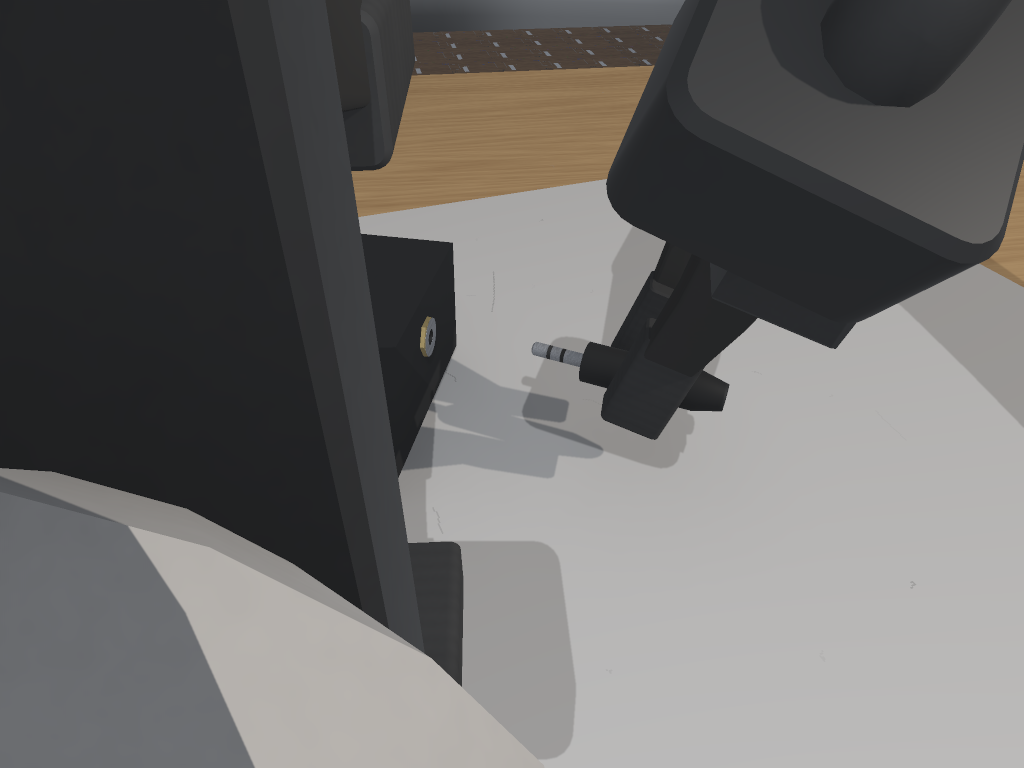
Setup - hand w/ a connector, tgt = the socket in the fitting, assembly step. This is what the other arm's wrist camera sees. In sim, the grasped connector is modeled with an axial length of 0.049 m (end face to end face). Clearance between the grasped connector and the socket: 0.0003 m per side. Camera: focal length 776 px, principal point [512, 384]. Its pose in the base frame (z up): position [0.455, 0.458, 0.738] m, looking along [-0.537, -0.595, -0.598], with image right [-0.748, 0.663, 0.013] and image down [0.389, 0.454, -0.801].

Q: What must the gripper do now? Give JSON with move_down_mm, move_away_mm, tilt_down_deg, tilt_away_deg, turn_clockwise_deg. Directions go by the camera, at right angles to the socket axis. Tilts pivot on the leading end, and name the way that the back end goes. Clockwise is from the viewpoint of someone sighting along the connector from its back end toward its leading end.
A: {"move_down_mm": 0.2, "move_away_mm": 0.1, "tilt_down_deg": -8, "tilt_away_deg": 10, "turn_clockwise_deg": 0}
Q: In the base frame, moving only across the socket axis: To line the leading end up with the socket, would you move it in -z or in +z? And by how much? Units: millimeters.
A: -z, 0.3 mm
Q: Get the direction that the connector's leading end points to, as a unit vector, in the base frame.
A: [0.43, -0.90, 0.02]
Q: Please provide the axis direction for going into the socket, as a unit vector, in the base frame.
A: [0.61, -0.79, 0.00]
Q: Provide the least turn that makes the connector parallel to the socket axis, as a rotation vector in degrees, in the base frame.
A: [1, 1, 12]
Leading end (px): [533, 347]
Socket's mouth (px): [430, 337]
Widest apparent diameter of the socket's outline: 16 px
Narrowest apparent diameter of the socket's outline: 4 px
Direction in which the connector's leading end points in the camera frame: [-0.92, -0.26, 0.29]
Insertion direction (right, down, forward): [-0.98, -0.12, 0.14]
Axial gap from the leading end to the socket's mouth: 26.8 mm
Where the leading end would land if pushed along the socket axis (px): [430, 336]
